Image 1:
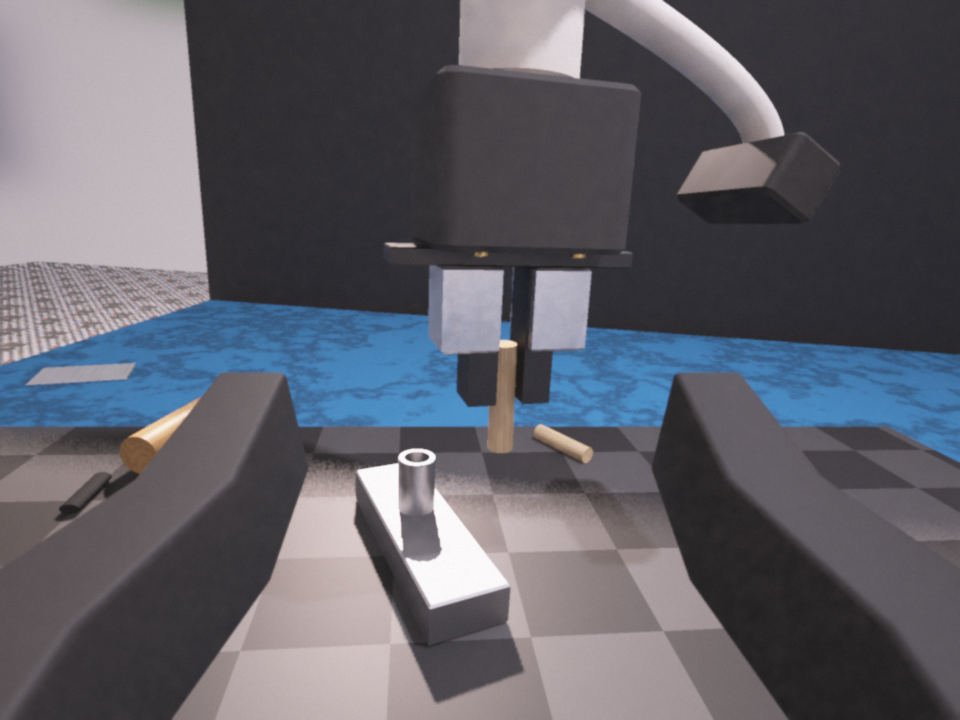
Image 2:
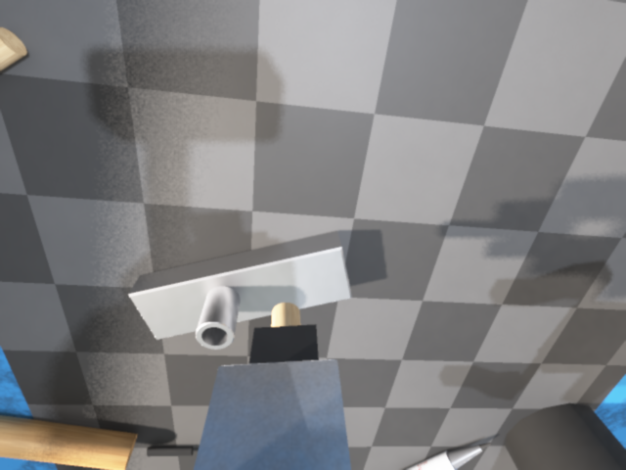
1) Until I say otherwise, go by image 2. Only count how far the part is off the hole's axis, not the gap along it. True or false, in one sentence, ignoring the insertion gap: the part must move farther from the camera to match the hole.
True, it must move farther from the camera.
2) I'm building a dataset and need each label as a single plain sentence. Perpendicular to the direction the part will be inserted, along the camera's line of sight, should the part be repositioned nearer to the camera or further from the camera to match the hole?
It should be repositioned further from the camera.
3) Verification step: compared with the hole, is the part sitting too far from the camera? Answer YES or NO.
NO
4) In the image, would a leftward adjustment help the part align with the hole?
Yes
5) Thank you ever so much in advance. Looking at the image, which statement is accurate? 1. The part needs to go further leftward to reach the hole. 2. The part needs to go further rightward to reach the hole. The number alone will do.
1
